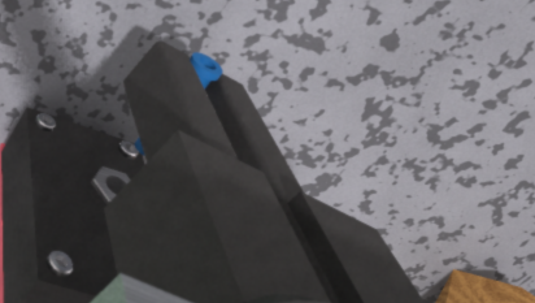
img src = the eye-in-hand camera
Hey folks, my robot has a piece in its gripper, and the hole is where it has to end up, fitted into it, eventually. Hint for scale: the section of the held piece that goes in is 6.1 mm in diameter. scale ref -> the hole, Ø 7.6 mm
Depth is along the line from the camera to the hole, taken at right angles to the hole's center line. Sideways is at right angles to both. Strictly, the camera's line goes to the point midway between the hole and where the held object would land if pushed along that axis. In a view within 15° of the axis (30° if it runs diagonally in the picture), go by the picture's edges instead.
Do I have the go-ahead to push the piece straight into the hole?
Yes. It's lined up and straight, so push it straight in.
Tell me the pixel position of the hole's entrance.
x=118, y=186
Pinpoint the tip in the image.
x=144, y=148
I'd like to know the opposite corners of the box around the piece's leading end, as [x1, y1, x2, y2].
[134, 140, 154, 157]
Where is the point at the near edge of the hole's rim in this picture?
x=113, y=192
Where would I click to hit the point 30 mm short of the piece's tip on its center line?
x=206, y=64
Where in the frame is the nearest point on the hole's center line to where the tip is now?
x=144, y=149
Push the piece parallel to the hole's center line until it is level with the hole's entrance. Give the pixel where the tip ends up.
x=118, y=185
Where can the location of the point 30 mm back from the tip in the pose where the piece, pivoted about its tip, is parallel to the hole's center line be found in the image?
x=206, y=63
